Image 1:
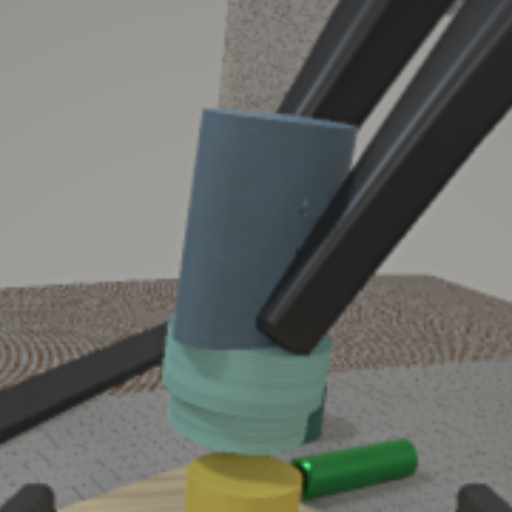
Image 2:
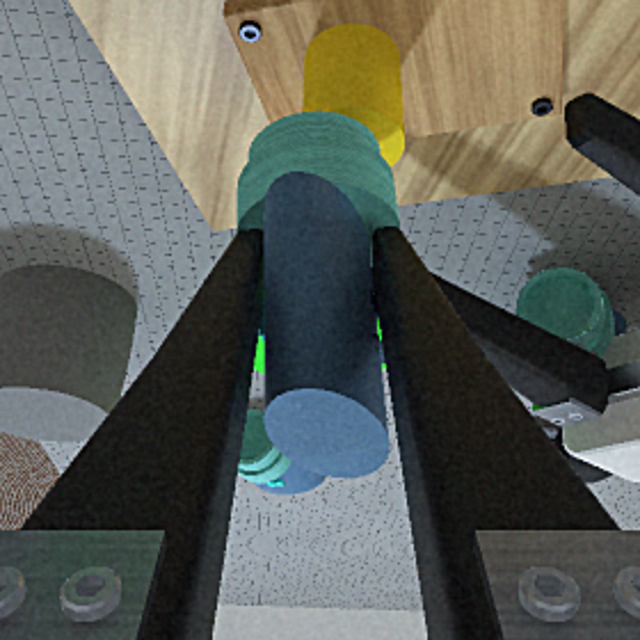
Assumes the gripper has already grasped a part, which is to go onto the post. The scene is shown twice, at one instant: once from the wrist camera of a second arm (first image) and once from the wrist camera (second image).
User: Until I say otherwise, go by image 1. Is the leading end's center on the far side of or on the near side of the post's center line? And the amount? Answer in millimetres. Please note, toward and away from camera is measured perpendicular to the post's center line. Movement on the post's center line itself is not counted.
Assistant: Far side, 9.2 mm
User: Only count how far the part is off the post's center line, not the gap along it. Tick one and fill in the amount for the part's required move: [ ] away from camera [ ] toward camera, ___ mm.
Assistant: Toward camera, 9.2 mm
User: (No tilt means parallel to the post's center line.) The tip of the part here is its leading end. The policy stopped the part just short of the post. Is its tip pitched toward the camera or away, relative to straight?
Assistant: Its tip is pitched away from the camera.
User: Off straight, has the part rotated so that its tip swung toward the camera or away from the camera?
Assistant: Away from the camera
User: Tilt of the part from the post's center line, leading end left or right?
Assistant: Left
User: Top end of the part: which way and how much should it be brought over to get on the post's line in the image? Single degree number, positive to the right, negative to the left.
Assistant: -3°
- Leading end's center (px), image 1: [236, 425]
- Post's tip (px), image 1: [244, 472]
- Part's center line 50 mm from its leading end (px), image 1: [271, 204]
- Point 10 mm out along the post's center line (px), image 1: [249, 429]
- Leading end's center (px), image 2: [314, 158]
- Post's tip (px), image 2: [352, 145]
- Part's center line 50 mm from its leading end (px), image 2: [324, 349]
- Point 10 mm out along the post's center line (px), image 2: [352, 177]
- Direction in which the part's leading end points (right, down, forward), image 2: [-0.05, -0.81, 0.58]
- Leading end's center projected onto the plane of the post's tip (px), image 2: [315, 135]
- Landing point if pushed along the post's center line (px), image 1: [233, 455]
